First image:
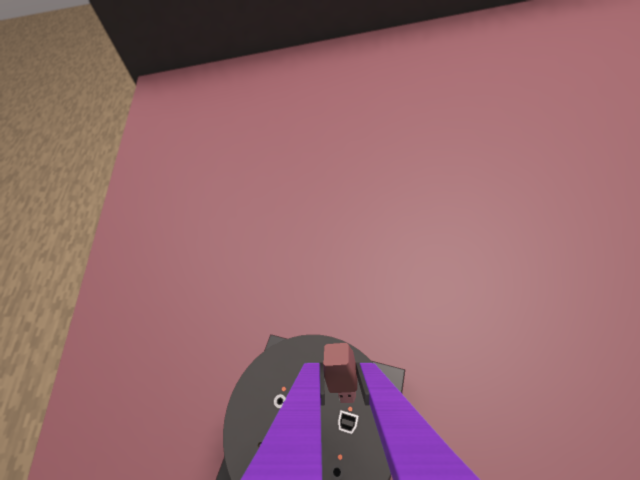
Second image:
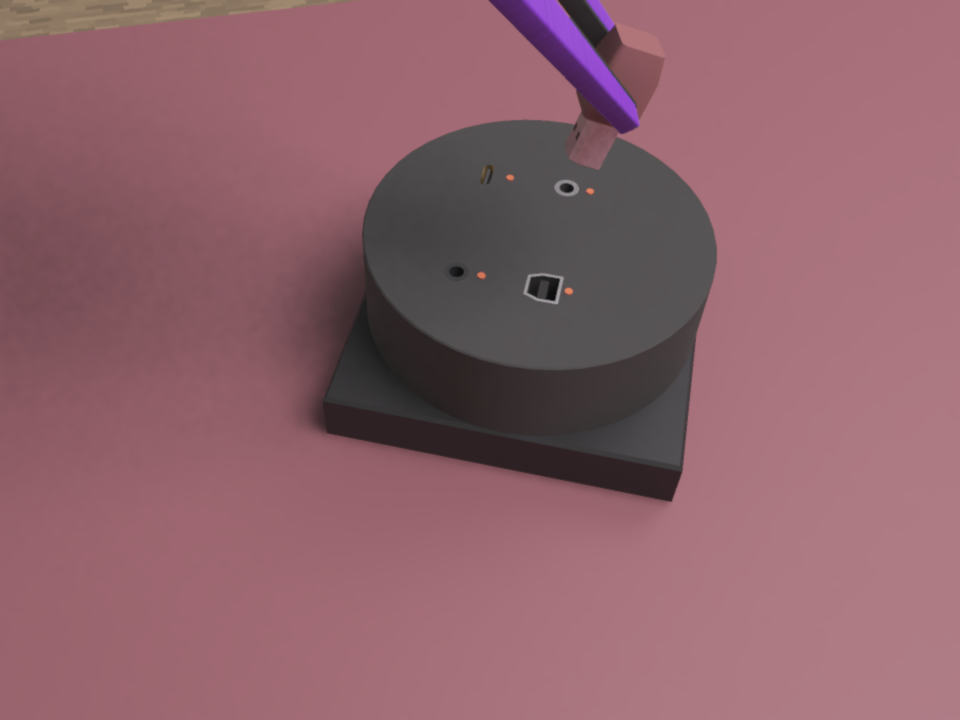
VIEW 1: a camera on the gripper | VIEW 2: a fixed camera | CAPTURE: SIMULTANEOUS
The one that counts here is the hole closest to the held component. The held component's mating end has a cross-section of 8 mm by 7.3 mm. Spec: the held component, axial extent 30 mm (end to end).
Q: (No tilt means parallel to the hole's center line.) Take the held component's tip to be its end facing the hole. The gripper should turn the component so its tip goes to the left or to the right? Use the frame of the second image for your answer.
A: So the tip goes to the right.

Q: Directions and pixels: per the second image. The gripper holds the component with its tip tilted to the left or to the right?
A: The tip is tilted to the left.

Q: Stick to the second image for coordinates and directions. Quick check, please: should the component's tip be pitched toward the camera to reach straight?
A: No

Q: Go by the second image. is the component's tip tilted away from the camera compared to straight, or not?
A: no

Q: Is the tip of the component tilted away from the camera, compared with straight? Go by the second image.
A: No

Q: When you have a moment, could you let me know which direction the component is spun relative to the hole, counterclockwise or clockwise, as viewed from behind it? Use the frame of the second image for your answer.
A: Counterclockwise

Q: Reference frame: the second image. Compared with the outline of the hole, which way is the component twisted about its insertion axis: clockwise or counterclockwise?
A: It's twisted counterclockwise.

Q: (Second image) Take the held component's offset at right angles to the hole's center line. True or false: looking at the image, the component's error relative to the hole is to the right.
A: True
